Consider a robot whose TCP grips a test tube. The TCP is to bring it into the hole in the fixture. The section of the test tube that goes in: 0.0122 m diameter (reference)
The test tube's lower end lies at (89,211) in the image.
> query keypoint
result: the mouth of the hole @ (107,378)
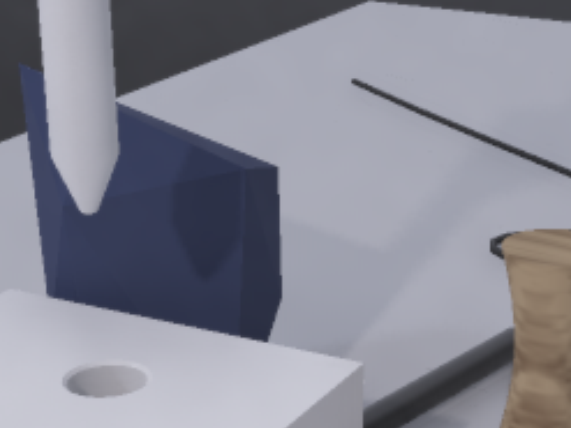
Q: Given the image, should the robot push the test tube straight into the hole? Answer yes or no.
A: Yes. It's lined up and straight, so push it straight in.
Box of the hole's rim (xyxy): [66, 361, 147, 395]
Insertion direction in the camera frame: [-0.03, 0.92, 0.39]
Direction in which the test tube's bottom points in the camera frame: [-0.03, 0.92, 0.39]
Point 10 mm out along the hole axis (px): (103,330)
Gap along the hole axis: 3.40 cm
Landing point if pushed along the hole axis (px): (101,377)
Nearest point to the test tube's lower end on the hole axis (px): (95,211)
